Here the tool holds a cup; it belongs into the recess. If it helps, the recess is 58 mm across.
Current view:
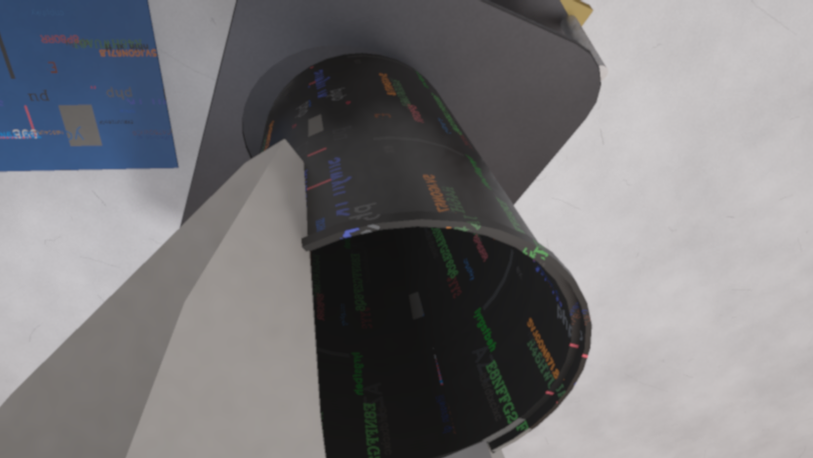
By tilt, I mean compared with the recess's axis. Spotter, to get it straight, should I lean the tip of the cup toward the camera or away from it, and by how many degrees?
Toward the camera, 9°
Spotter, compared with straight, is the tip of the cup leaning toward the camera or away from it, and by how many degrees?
Away from the camera, 9°
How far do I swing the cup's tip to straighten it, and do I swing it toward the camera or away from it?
9°, toward the camera
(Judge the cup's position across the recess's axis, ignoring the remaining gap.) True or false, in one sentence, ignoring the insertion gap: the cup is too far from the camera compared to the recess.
False, it is not too far from the camera.
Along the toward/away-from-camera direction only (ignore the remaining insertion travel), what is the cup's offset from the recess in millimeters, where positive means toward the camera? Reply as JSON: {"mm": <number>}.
{"mm": 3.3}
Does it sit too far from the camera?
No.
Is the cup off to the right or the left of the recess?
It's off to the right.
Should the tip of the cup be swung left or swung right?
It should be swung right.
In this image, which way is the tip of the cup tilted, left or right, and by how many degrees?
Left, 4 degrees
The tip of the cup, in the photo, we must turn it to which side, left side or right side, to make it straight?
right
